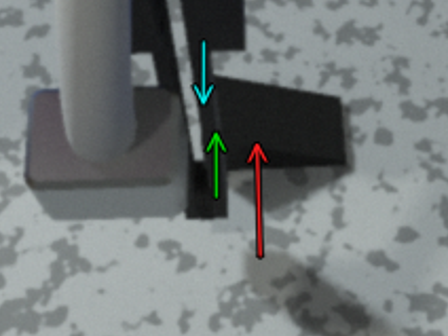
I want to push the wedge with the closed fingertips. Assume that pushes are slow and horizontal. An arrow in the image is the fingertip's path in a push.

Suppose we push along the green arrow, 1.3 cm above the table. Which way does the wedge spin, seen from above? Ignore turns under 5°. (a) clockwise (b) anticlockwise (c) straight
a
